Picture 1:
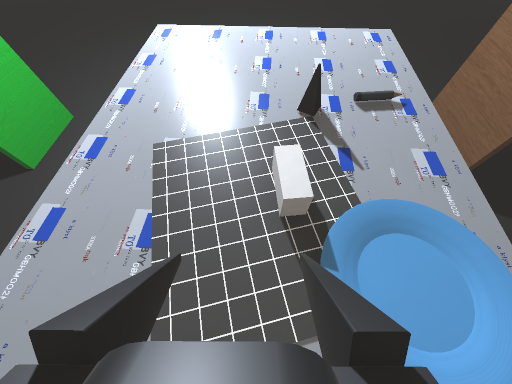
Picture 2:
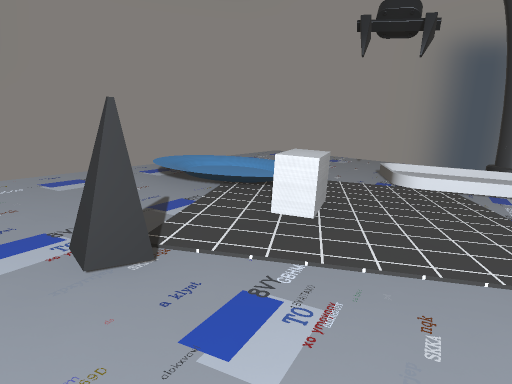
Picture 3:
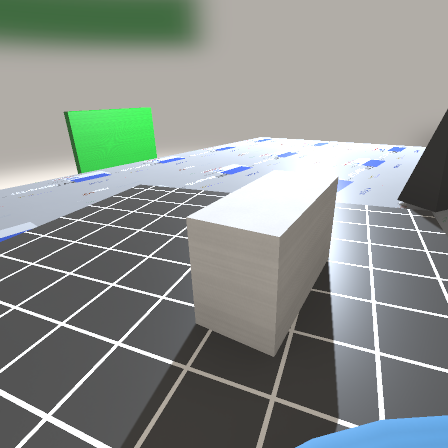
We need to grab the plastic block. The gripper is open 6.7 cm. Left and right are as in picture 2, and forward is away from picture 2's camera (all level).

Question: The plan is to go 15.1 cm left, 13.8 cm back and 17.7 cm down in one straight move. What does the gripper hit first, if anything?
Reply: The plastic block
